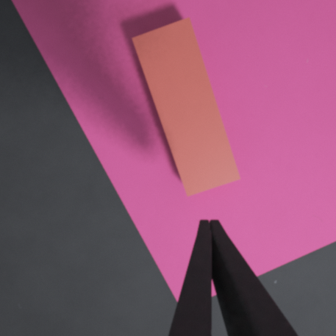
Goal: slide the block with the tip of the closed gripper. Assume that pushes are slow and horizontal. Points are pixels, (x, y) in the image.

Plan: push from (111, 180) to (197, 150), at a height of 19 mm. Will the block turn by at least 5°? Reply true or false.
true
